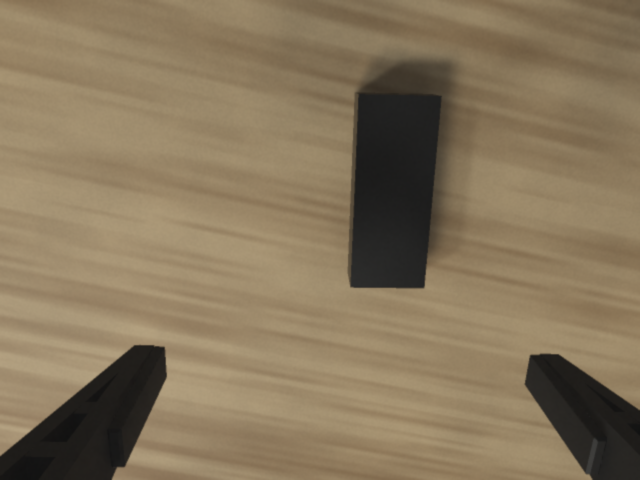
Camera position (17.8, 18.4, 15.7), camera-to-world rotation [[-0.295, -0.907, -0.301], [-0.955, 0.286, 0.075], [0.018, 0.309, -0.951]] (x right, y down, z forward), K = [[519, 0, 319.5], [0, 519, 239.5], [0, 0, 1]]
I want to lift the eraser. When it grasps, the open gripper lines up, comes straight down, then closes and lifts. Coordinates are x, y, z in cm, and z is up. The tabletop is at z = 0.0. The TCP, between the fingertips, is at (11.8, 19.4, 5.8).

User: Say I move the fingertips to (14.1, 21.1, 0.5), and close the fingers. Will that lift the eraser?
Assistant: No

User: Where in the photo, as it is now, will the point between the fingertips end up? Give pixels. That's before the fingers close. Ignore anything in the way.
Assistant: (260, 220)

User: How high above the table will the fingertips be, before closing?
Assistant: 0.5 cm

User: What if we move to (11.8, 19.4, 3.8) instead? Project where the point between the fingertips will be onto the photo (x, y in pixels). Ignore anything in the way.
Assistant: (342, 322)

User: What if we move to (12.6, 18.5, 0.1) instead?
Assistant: (355, 237)

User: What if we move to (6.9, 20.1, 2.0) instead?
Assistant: (360, 433)

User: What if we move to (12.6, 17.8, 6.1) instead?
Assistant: (413, 316)
